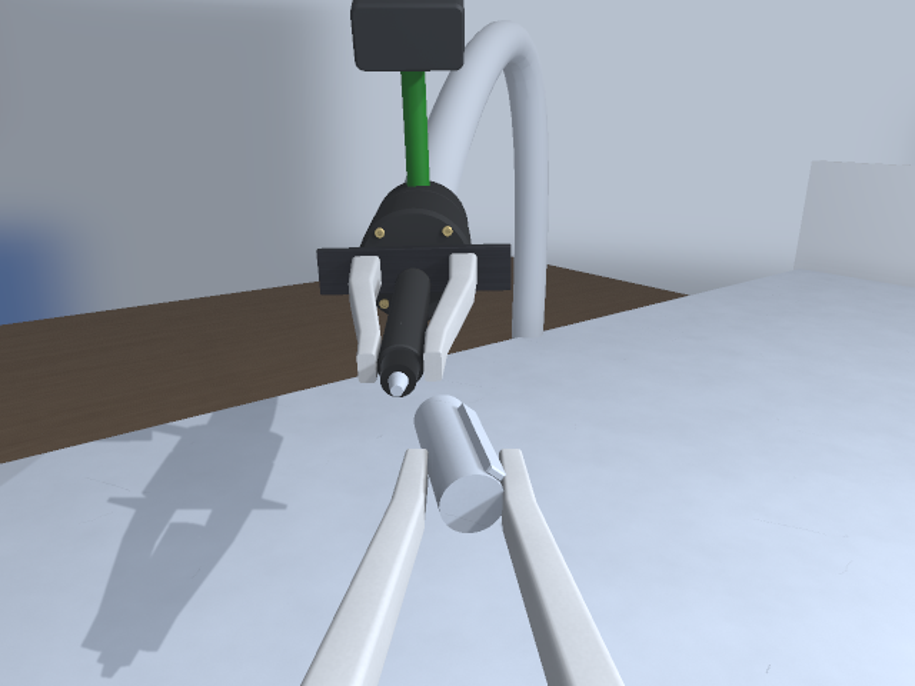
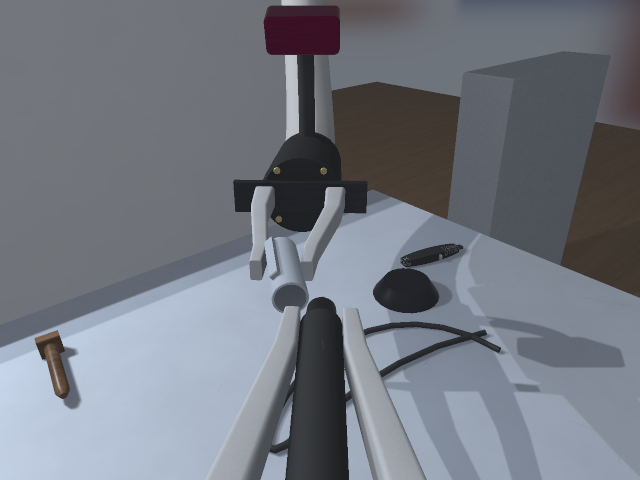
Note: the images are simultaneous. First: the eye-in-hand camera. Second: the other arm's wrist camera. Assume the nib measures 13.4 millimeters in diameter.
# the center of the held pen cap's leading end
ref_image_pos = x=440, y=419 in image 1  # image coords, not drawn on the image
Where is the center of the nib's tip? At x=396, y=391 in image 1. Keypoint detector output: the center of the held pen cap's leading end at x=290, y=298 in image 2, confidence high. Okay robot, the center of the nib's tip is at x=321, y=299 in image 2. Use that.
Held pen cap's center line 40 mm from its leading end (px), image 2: x=282, y=257
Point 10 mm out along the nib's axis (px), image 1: x=394, y=405
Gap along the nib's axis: 9.4 mm
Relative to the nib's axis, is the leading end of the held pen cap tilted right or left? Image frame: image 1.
Left
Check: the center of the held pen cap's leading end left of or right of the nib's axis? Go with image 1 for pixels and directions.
Right
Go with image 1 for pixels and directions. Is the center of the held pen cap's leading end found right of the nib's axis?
Yes
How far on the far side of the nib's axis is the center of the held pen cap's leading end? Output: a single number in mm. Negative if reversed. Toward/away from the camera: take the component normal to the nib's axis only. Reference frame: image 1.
3.9
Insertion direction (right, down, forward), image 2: [-0.02, 0.41, -0.91]
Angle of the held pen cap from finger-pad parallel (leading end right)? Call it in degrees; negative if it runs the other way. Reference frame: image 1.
-11
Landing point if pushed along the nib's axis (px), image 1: x=440, y=405
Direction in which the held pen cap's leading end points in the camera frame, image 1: [-0.19, -0.34, 0.92]
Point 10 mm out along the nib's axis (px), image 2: x=321, y=288
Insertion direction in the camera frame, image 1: [-0.01, -0.37, 0.93]
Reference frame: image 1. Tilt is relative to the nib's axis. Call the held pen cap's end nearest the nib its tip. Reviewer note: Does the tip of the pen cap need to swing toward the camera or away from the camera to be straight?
The tip needs to swing 2° toward the camera.
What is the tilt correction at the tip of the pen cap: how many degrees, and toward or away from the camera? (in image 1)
2° toward the camera
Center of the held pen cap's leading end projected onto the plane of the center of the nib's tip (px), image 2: x=288, y=310
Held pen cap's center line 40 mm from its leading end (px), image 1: x=466, y=487
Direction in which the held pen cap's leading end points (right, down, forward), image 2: [0.16, 0.43, -0.89]
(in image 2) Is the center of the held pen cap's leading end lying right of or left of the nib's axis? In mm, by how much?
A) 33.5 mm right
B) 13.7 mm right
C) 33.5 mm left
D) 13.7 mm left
D
